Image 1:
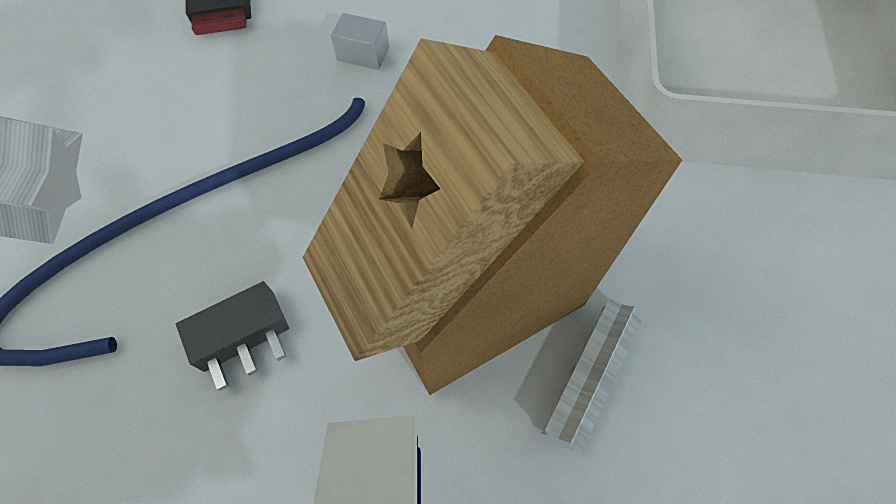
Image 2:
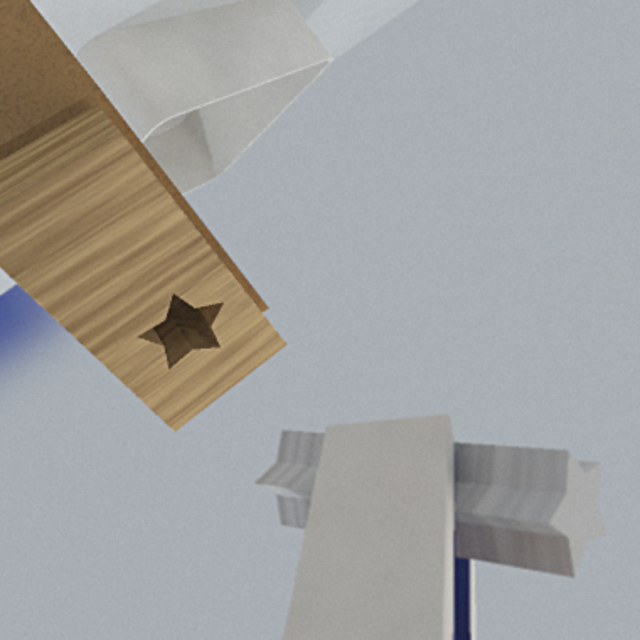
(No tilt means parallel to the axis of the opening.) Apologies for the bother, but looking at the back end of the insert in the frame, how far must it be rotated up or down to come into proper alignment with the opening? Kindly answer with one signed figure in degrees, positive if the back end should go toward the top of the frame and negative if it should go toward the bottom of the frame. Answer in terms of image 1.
-14°
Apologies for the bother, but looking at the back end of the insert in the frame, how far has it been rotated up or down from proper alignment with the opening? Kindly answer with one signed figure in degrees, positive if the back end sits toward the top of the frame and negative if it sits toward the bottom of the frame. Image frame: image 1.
+14°
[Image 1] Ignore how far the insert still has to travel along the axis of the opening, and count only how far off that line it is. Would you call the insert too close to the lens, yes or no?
No
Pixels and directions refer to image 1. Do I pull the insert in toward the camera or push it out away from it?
Pull it in toward the camera, 1.3 mm.
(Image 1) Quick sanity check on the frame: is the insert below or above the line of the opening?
Above
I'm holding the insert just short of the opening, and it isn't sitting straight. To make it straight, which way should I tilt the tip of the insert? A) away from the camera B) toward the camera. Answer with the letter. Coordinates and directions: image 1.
A
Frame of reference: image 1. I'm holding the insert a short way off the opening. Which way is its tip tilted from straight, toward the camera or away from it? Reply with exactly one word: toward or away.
toward
